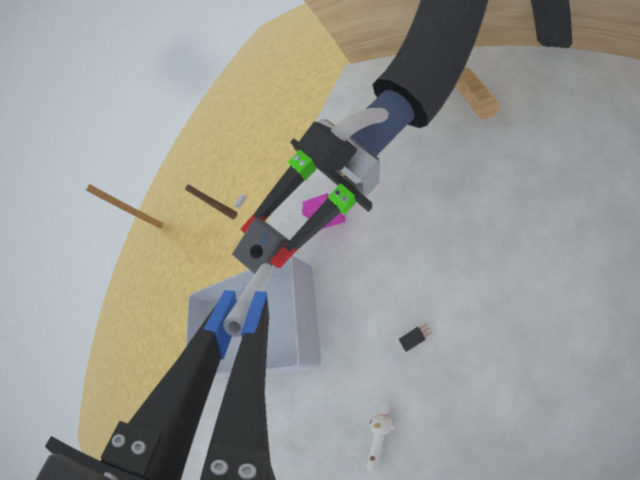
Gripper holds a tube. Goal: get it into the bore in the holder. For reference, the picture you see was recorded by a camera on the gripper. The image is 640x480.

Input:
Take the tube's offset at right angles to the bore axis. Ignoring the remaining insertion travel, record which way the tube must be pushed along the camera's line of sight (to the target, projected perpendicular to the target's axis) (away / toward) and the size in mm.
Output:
Away, 13.8 mm
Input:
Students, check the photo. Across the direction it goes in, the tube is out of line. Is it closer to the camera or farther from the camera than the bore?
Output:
Closer
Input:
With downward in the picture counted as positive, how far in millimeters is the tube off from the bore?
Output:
+15.7 mm
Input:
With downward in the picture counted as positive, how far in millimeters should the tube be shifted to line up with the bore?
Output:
-15.7 mm
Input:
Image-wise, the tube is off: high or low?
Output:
Low
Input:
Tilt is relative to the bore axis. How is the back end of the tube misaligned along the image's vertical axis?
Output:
Tilted down
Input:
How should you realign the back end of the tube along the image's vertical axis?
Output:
Tilt it up
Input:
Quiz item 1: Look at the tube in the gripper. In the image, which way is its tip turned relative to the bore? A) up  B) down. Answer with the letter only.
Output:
A
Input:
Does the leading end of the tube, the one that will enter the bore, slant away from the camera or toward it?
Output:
away
